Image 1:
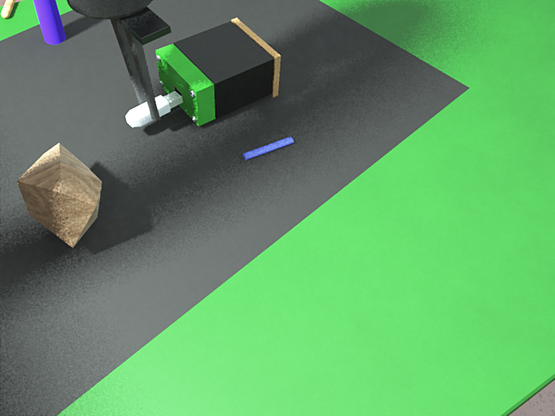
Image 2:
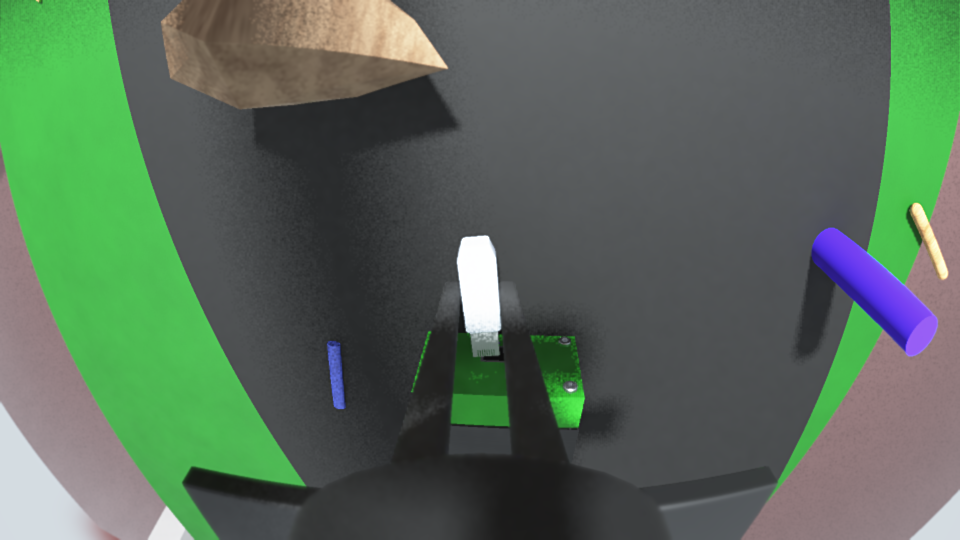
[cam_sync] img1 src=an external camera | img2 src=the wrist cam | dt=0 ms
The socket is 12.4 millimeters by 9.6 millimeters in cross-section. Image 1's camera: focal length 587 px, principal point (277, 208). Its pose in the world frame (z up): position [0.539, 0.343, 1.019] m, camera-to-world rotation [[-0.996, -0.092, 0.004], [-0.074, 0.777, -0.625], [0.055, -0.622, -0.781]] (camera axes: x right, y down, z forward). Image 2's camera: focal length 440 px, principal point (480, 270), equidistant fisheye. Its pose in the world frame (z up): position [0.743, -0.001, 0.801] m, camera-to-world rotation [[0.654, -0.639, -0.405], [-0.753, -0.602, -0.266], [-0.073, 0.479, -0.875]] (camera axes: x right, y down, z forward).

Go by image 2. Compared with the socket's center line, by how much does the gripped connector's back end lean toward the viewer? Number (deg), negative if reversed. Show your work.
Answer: Tip at (486, 351)
50 mm back along its center line: (476, 251)
If it were straight, that would be at (486, 251)
The difference has a component of 0.4 px away from the viewer
At about 1.14 px/mm, that's 0.4 / 1.14 = 0.4 mm
Its back end leans asin(0.4 / 50) = 0° that way
So: 0
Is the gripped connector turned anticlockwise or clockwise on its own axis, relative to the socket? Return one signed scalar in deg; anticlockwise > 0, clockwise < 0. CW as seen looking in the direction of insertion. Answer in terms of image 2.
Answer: 4
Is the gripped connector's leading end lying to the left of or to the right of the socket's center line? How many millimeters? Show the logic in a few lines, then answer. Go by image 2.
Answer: Tip at (486, 351), socket at (497, 355)
Gap along the axis ≈ 2.1 mm
Pushed straight in, it lands at (486, 355)
Its miss has a component of 10.8 px to the left
Scale that way ≈ 2.22 px/mm
Offset = 10.8 / 2.22 = 4.9 mm
So: Left, 4.9 mm
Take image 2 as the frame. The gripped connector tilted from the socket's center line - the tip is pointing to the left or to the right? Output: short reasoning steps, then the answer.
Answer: Tip at (486, 351)
50 mm back along its center line: (476, 251)
If it were straight, that would be at (486, 251)
The difference has a component of 10.2 px to the left
At about 2.57 px/mm, that's 10.2 / 2.57 = 4.0 mm
Its back end leans asin(4.0 / 50) = 5° that way, so its tip points to the right
So: Right
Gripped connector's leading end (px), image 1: (179, 96)
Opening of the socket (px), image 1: (178, 93)
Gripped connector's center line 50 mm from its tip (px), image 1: (133, 119)
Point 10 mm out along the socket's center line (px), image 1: (169, 97)
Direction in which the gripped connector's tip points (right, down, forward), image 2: [0.09, 0.88, 0.47]
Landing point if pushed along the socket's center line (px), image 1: (180, 95)
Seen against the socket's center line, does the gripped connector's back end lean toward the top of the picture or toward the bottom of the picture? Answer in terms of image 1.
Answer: Down
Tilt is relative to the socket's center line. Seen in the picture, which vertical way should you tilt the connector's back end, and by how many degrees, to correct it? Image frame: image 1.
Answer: Up, 3°
